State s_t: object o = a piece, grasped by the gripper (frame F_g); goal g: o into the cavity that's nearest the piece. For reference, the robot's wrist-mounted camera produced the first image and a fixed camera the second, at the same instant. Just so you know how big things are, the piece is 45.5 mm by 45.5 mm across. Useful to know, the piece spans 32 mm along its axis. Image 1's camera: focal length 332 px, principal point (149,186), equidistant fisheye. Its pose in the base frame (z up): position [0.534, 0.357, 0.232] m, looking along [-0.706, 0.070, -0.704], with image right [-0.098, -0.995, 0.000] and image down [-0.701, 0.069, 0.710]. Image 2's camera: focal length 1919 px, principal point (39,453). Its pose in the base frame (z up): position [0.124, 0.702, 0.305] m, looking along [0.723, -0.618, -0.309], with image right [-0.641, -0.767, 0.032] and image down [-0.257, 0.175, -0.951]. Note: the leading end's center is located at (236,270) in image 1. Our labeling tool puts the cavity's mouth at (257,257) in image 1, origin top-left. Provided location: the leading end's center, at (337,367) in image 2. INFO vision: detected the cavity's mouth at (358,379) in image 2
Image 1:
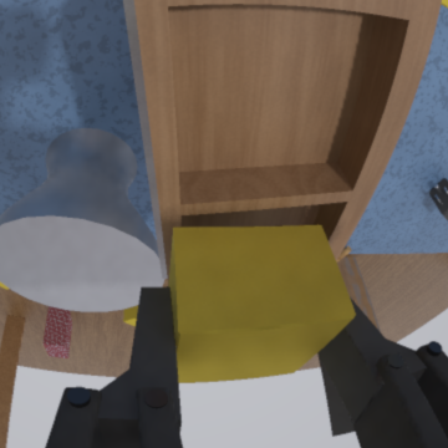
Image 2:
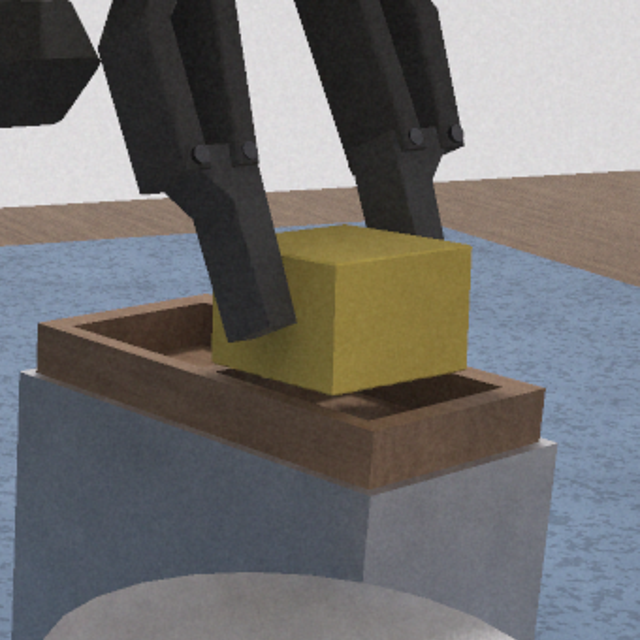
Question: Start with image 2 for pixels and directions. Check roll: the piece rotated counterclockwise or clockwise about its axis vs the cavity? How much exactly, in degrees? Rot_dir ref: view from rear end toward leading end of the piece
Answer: clockwise, 6°

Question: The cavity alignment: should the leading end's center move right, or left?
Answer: right

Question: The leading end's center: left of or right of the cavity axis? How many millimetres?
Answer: left, 5 mm

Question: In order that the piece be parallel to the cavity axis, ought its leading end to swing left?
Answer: yes

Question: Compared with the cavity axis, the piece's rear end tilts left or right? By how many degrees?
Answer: left, 3°

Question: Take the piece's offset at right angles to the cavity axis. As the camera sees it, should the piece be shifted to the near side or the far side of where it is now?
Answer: the far side

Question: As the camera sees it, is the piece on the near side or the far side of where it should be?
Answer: the near side

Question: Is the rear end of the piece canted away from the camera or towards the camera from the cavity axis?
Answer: away

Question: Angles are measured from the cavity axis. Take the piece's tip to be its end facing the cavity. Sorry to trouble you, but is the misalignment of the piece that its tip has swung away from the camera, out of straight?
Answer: No
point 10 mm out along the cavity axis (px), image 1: (262,282)
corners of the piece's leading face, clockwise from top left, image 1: (175,227), (318,224), (277,298), (168,303)
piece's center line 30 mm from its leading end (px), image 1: (250,353)
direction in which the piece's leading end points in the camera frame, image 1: [0.01, -0.66, 0.75]
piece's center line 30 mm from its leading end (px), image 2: (340,250)
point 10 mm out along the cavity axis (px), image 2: (361,342)
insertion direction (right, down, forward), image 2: [-0.03, 0.95, 0.31]
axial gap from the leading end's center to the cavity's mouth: 4 mm
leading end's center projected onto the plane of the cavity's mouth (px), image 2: (336,384)
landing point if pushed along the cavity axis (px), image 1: (234,259)

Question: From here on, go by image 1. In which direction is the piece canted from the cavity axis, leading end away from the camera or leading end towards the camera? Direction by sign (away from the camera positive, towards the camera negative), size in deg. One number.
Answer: +4

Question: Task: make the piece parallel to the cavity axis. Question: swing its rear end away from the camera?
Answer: yes
